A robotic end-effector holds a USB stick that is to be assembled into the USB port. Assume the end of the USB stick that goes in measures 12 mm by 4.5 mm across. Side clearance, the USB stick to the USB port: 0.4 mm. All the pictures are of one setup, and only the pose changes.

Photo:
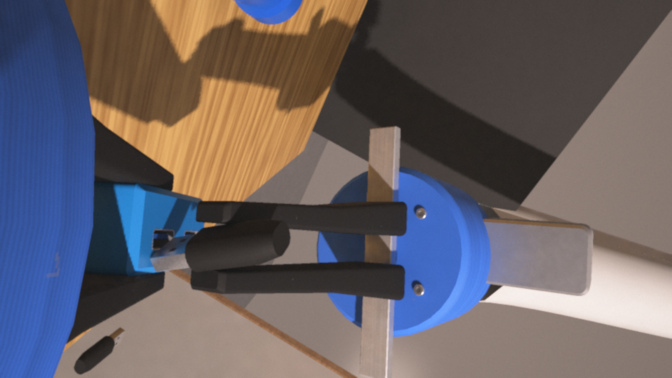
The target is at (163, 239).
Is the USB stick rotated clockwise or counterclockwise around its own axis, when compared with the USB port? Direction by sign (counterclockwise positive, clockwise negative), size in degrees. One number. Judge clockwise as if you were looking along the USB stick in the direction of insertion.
28.5
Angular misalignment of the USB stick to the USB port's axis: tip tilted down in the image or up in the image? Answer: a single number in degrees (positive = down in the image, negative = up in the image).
9.1
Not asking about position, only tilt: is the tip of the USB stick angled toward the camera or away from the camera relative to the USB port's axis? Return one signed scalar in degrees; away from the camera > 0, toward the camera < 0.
15.4

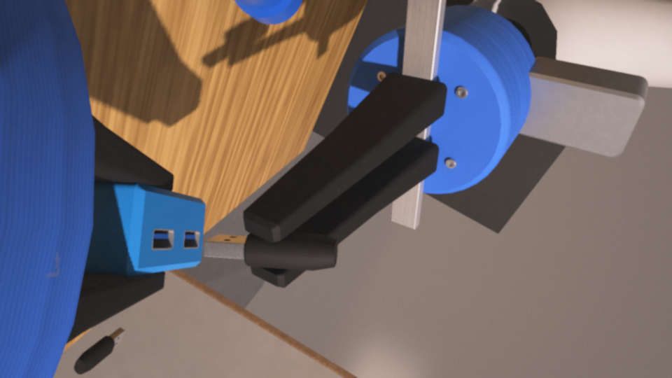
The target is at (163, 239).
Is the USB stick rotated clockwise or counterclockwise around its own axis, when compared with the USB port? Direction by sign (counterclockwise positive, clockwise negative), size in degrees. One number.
10.2
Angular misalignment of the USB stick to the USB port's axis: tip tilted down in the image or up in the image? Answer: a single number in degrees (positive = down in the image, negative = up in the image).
-0.7
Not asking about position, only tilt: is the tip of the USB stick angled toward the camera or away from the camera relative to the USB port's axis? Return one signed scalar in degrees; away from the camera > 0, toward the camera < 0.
0.6

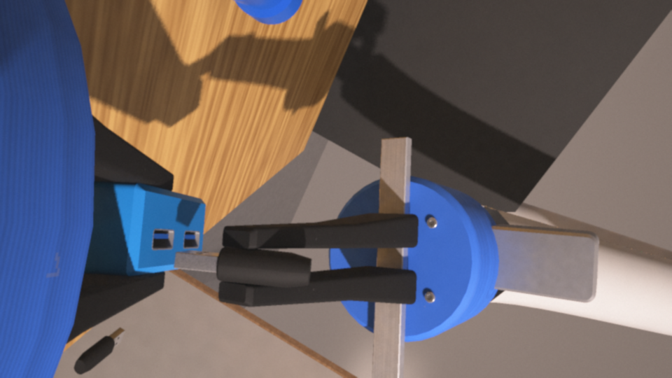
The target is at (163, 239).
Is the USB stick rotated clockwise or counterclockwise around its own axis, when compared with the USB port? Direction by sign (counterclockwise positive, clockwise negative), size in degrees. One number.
1.1
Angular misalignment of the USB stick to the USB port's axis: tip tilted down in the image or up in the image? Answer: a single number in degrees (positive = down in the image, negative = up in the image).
-2.7
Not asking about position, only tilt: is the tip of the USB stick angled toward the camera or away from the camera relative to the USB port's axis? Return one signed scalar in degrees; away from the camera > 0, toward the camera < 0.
-4.7

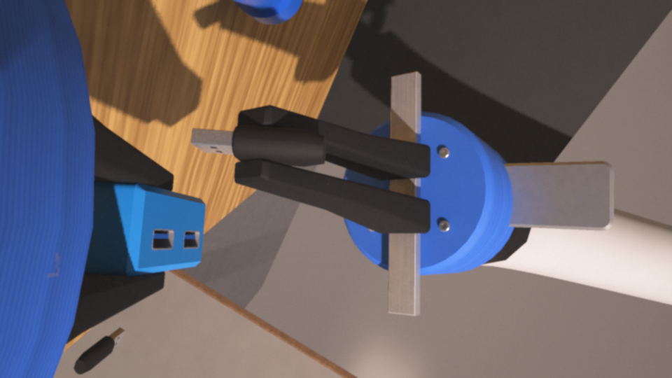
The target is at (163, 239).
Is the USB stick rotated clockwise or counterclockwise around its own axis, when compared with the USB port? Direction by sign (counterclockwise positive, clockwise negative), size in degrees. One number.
-1.4
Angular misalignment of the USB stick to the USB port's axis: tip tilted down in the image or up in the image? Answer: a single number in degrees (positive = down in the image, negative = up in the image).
-2.1
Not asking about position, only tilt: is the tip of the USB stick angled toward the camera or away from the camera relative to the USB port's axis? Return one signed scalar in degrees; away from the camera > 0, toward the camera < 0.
-1.8
